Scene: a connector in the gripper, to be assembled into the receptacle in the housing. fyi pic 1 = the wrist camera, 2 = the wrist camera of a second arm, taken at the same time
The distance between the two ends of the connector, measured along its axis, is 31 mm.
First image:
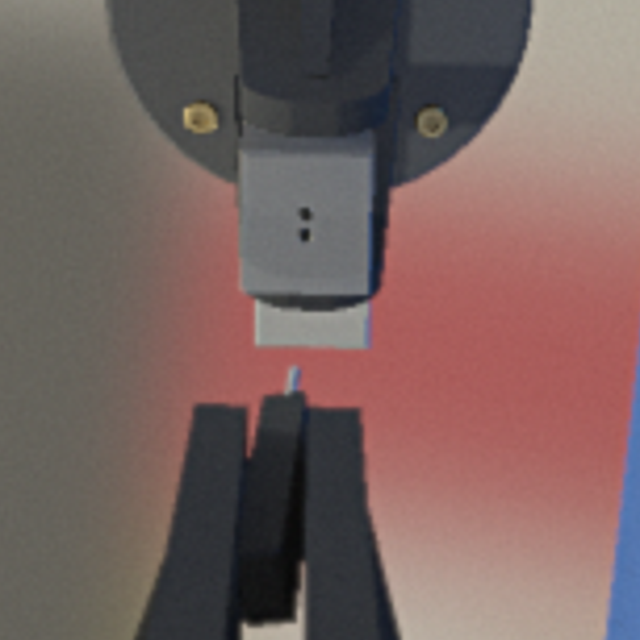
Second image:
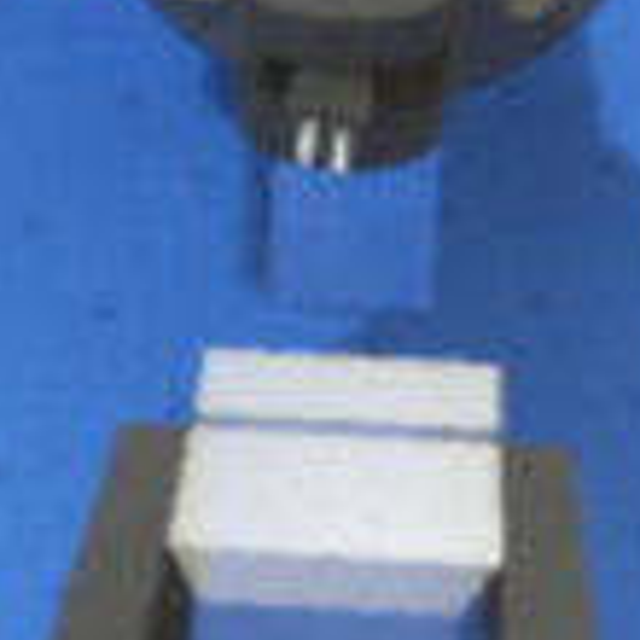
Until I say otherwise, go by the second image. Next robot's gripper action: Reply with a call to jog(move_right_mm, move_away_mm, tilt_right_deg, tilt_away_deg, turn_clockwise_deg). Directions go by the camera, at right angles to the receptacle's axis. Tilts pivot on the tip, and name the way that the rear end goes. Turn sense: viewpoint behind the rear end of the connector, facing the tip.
jog(3.8, -0.1, 0, 3, 12)
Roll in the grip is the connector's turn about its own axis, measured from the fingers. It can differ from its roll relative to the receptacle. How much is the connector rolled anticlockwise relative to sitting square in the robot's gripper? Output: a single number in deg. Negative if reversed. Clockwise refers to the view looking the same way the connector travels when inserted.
12
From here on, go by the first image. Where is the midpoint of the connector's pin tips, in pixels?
(297, 384)
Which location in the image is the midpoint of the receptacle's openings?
(306, 225)
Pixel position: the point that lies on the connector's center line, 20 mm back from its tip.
(277, 507)
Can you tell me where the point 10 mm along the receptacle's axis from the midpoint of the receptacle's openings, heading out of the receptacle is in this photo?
(304, 263)
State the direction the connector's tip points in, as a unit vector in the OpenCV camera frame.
[0.10, -0.34, 0.94]
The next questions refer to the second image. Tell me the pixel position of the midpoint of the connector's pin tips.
(321, 169)
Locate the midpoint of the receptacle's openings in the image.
(347, 463)
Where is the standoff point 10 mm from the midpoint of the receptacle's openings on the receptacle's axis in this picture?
(354, 384)
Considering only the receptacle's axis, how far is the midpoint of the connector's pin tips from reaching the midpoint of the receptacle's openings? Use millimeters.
43 mm
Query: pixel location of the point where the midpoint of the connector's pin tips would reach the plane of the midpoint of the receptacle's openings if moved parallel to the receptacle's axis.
(282, 457)
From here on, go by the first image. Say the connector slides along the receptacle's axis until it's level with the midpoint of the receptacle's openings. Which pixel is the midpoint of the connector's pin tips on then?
(305, 192)
